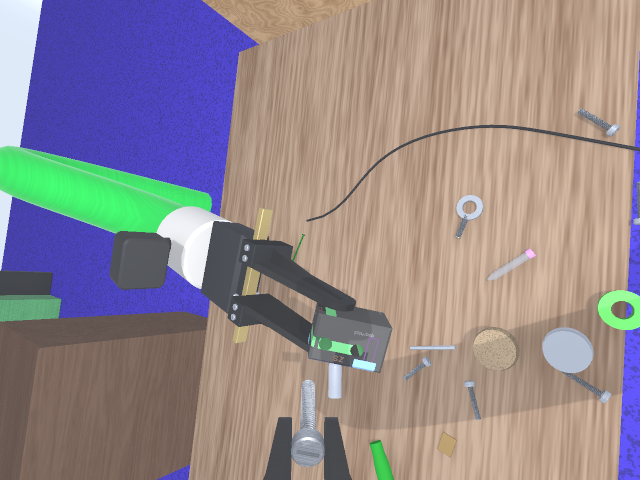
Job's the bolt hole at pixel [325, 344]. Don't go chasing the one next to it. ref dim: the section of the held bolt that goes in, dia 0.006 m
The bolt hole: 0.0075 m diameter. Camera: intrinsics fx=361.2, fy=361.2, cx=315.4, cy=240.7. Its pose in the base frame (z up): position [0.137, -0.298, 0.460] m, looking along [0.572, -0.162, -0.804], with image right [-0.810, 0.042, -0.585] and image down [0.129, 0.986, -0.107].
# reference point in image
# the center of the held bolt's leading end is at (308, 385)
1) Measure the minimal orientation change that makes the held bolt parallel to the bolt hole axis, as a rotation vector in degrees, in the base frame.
[0, 0, 0]
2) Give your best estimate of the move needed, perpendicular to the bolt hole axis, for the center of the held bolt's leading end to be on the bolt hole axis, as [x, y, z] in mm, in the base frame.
[-7.4, 0.7, -5.7]
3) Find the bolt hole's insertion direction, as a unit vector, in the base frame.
[0.55, -0.33, -0.77]
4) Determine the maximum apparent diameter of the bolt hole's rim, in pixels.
13
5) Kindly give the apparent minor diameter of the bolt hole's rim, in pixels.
12
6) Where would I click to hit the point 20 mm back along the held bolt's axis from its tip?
(308, 413)
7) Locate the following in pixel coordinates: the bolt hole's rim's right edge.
(332, 343)
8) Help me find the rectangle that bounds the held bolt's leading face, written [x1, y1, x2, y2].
[302, 379, 314, 391]
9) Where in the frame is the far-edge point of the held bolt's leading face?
(308, 391)
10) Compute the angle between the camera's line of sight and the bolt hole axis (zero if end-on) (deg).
26
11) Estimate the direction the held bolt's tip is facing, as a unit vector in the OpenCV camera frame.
[-0.01, -0.17, 0.99]
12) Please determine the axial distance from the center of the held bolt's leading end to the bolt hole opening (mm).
41.6
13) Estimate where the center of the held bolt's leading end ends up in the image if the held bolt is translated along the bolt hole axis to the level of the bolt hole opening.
(308, 343)
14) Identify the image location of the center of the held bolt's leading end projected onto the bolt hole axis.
(329, 385)
